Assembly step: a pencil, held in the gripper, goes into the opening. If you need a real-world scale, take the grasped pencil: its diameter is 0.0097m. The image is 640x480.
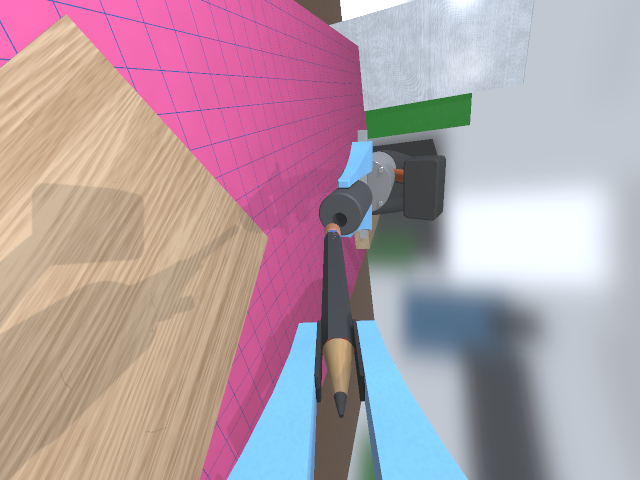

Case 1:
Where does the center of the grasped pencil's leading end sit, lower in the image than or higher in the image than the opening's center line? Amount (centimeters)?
Higher, 0.14 cm

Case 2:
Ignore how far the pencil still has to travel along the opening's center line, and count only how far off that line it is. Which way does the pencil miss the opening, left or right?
right

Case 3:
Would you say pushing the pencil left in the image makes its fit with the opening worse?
No

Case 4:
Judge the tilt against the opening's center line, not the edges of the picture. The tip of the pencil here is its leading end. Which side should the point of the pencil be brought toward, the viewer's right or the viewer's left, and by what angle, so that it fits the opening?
The viewer's right, 16°

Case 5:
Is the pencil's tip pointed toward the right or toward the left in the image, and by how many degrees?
Toward the left, 16°

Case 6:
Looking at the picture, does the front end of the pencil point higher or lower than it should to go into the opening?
lower

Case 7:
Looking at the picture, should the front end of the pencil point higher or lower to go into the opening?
higher
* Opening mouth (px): (339, 220)
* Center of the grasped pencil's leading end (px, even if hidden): (332, 230)
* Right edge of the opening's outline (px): (347, 220)
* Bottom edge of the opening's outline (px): (339, 227)
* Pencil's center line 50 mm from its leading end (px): (333, 264)
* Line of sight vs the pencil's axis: 18°
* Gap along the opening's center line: 2.57 cm
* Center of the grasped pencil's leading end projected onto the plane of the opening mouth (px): (341, 218)
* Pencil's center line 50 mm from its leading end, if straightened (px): (304, 266)
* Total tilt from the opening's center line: 16°
